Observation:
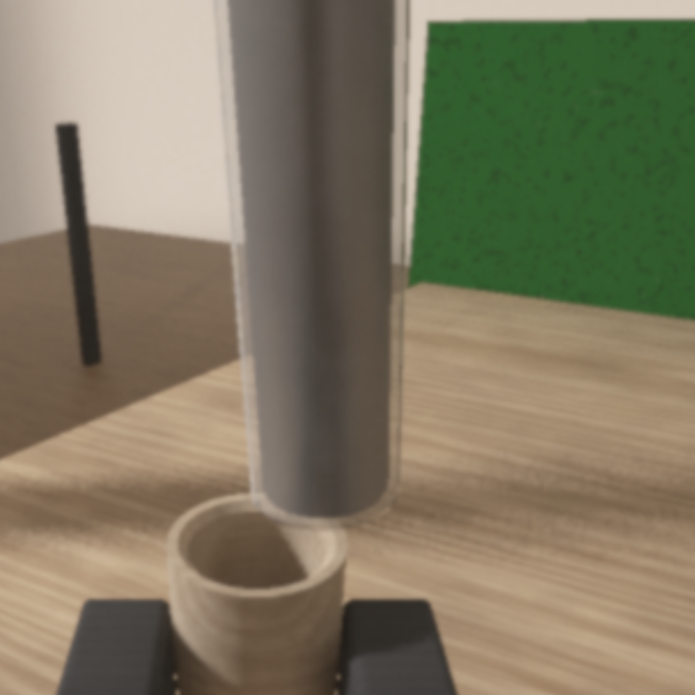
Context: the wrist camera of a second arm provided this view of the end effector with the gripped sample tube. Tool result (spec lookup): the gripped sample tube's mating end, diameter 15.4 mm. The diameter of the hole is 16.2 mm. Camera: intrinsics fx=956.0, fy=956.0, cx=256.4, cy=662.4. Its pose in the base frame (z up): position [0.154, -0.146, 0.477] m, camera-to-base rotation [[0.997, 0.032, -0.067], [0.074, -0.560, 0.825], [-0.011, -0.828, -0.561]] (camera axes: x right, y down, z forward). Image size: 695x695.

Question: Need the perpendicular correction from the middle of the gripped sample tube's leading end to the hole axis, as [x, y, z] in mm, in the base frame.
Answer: [-7.6, 5.5, 0.9]
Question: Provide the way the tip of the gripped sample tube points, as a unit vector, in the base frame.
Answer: [0.06, 0.04, -1.00]
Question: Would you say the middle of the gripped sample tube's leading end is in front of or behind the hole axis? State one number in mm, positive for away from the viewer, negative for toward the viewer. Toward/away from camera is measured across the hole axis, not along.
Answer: -5.8
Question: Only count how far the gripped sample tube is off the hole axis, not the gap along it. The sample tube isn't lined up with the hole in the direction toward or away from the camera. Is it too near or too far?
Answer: Too near
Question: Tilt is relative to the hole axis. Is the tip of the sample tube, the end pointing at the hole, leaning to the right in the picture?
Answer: Yes
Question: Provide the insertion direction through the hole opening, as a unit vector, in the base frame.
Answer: [-0.02, 0.13, -0.99]
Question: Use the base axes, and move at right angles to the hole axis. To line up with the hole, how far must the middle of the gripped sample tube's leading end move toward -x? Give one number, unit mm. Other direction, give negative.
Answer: 7.6
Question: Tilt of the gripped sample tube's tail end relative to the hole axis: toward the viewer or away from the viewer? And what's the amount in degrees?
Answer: away, 5°
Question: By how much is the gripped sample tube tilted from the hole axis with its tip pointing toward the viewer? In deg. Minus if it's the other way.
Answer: 5
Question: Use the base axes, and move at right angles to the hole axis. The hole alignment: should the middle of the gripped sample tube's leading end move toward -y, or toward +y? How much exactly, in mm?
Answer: +y, 5.5 mm
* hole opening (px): (256, 541)
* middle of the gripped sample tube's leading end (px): (325, 499)
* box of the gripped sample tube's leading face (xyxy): [260, 470, 392, 530]
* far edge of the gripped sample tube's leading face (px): (325, 470)
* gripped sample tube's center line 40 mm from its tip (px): (312, 44)
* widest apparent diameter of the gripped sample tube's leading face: 133 px
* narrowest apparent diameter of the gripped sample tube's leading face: 60 px
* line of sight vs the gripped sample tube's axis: 63°
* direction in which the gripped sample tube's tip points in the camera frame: [0.07, 0.81, 0.59]
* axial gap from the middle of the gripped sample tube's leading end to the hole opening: 9.4 mm
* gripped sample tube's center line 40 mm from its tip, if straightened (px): (350, 48)
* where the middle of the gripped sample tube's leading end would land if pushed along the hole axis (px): (321, 572)
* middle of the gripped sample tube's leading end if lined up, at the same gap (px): (256, 469)
